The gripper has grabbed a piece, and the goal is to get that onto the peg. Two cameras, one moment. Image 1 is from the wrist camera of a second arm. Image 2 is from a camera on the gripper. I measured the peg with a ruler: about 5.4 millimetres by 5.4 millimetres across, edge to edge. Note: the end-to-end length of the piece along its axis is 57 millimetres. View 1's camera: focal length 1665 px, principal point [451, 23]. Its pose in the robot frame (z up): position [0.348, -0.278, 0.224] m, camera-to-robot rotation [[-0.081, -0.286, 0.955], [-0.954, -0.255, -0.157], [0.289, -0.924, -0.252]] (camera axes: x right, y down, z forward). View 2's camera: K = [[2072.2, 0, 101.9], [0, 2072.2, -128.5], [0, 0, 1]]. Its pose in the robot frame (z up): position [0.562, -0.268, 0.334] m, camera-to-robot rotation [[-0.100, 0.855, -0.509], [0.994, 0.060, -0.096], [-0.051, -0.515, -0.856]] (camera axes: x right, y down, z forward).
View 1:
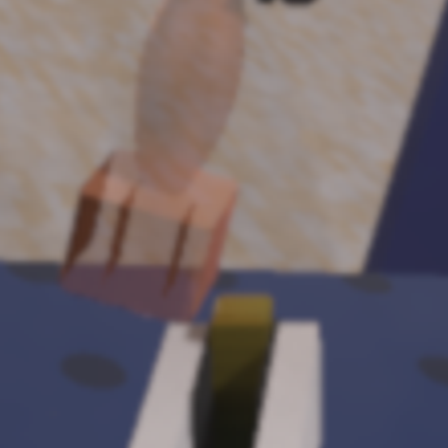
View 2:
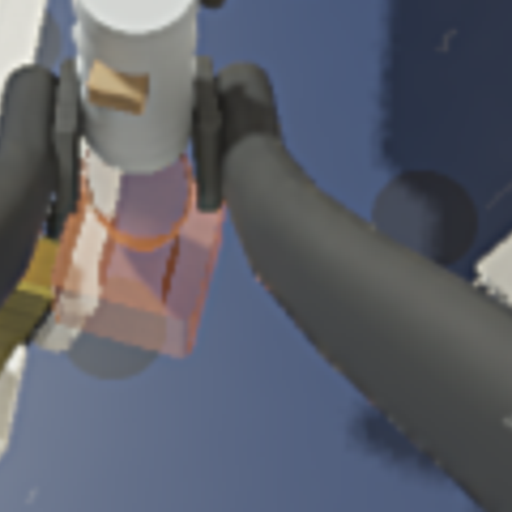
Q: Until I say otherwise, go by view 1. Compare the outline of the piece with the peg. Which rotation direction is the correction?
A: Counterclockwise
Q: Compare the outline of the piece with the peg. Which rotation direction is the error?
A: Clockwise
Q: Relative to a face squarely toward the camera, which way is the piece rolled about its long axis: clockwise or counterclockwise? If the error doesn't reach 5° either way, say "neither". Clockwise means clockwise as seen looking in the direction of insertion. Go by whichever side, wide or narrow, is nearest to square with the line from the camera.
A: clockwise
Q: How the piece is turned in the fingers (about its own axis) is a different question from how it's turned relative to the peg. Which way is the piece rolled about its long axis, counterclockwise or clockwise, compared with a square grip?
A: clockwise
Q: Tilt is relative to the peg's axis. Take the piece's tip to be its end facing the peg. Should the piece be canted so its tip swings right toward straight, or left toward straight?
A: Right
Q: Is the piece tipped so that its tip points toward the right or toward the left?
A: Its tip points toward the left.
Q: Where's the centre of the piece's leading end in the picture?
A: [139, 282]
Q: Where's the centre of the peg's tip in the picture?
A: [241, 304]
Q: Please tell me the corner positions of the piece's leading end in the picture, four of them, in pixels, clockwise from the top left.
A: [96, 238], [218, 274], [186, 329], [54, 290]
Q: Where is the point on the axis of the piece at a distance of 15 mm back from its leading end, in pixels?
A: [173, 140]
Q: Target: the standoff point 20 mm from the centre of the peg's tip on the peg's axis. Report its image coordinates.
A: [235, 110]
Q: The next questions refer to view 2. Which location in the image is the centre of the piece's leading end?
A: [139, 277]
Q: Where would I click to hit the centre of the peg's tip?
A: [31, 261]
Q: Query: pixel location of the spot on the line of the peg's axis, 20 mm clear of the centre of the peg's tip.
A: [80, 183]
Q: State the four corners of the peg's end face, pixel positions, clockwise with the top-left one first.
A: [14, 234], [58, 245], [49, 288], [5, 276]
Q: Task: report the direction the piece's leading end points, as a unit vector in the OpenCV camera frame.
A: [0.02, 0.52, 0.85]
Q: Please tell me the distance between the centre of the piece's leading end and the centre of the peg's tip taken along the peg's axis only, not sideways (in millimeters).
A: 2.4 mm
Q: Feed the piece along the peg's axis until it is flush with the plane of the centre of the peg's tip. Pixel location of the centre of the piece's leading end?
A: [132, 285]
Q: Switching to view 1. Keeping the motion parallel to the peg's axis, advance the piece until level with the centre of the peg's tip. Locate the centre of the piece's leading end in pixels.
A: [140, 304]
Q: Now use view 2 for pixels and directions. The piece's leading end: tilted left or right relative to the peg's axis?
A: right
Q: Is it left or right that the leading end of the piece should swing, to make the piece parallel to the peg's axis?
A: left
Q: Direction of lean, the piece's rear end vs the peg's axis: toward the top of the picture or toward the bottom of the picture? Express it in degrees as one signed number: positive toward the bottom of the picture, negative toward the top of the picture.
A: -2
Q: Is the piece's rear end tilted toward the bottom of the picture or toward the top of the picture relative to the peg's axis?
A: up
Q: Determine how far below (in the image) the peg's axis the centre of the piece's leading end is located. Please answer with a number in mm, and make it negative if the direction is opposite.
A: +1.6
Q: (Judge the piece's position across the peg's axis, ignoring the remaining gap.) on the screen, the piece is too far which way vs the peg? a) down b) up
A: a
